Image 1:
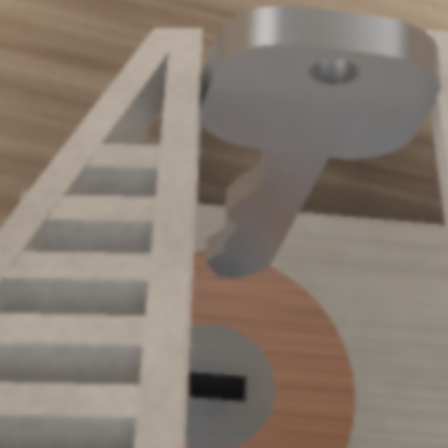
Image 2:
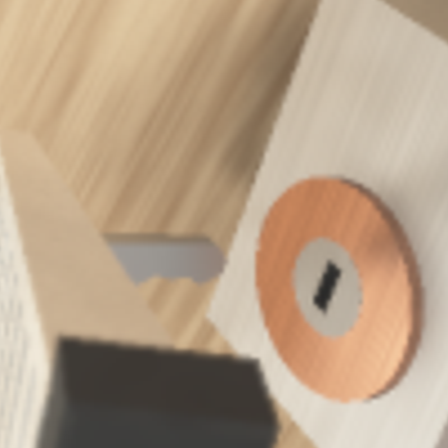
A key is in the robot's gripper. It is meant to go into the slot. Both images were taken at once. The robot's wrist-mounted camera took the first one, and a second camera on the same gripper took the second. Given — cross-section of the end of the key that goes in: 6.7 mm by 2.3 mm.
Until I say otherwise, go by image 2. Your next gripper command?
Swing the key's tail end 2.7 degrees down in the image and 7.0 degrees away from the camera, pivoting on its leading end. Move the key 4.1 mm down in the image and 4.6 mm towards the camera. Then guide it straight in.
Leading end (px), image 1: [228, 265]
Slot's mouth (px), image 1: [211, 386]
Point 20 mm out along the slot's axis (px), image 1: [228, 294]
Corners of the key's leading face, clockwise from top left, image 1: [218, 253], [238, 255], [237, 278], [217, 276]
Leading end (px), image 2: [219, 262]
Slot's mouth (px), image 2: [327, 287]
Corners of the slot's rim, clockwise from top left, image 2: [329, 259], [342, 271], [324, 315], [312, 302]
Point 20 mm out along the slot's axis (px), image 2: [203, 296]
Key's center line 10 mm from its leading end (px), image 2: [162, 261]
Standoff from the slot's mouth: 13.3 mm
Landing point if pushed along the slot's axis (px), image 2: [299, 257]
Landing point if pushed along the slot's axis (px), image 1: [216, 327]
